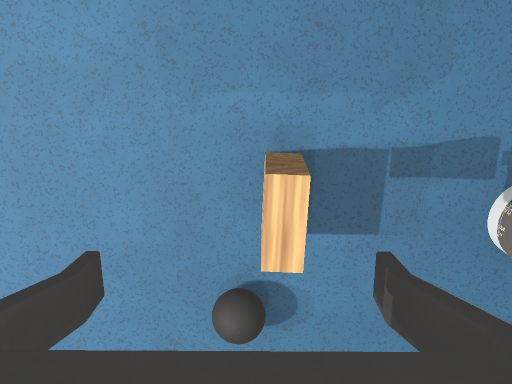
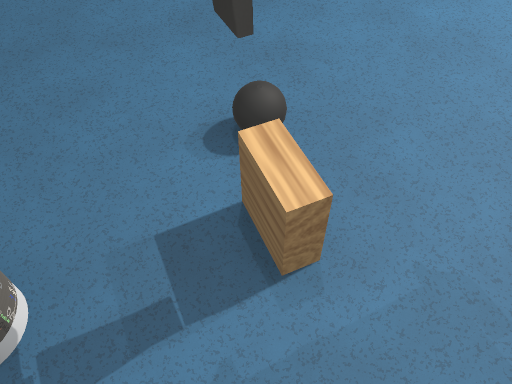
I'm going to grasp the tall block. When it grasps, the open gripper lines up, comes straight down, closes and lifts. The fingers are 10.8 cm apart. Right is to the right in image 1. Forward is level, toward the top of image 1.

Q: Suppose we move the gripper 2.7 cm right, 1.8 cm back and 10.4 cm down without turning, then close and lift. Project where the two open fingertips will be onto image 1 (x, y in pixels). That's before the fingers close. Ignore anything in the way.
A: (204, 225) and (374, 225)

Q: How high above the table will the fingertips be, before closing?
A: 7.0 cm

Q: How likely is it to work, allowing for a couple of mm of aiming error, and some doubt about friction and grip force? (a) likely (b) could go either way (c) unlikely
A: b
